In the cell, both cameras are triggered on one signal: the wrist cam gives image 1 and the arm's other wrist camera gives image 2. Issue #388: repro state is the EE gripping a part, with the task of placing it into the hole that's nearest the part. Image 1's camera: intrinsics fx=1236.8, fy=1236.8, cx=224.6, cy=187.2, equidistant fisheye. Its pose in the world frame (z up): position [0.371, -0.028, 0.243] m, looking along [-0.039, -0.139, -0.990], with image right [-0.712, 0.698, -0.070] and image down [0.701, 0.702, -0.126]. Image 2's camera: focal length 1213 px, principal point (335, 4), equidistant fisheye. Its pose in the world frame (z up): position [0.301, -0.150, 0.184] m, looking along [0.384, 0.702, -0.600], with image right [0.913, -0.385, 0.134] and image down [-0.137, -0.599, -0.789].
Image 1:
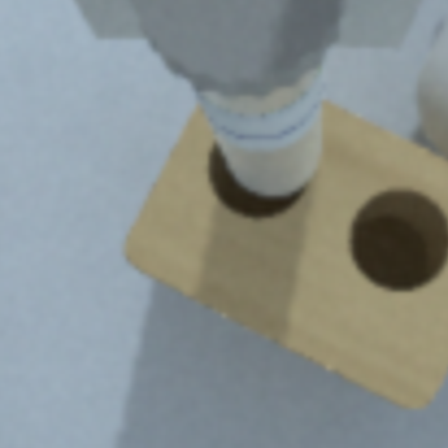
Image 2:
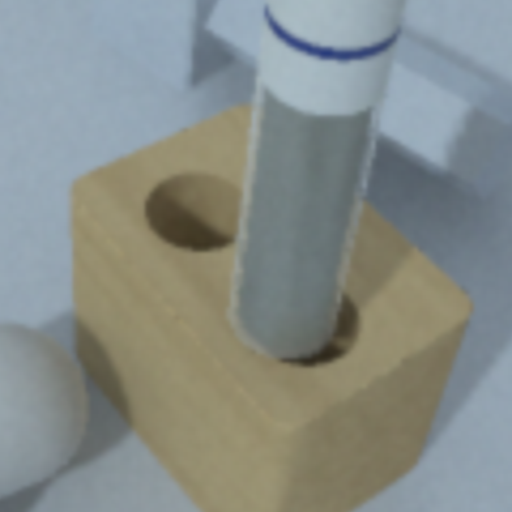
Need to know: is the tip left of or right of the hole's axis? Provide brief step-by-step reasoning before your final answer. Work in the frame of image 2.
Tip at (281, 320), hole at (303, 319)
Gap along the axis ≈ 1.5 mm
Pushed straight in, it lands at (280, 326)
Its miss has a component of 21.6 px left
Scale that way ≈ 6.92 px/mm
Offset = 21.6 / 6.92 = 3.1 mm
Answer: left

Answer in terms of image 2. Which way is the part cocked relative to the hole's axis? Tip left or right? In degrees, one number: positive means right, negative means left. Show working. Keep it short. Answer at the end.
Tip at (281, 320)
50 mm back along its center line: (326, 54)
If it were straight, that would be at (326, 54)
The difference has a component of 0.0 px right
At about 8.7 px/mm, that's 0.0 / 8.7 = 0.0 mm
Its top leans asin(0.0 / 50) = 0° that way
Answer: 0

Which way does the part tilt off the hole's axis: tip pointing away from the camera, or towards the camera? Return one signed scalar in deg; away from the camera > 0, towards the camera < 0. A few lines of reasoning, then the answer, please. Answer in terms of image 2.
If it were straight, the part would be seen about 38° from end-on
It's seen about 38° from end-on
Its top leans 38 - 38 = 0°
Answer: 0
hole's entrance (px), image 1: (258, 167)
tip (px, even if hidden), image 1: (273, 149)
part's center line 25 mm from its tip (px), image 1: (268, 122)
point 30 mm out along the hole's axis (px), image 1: (249, 137)
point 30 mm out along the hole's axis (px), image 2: (330, 177)
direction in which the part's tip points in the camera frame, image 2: [-0.13, 0.79, 0.60]
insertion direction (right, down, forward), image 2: [-0.13, 0.79, 0.60]
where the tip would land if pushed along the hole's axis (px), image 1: (274, 151)
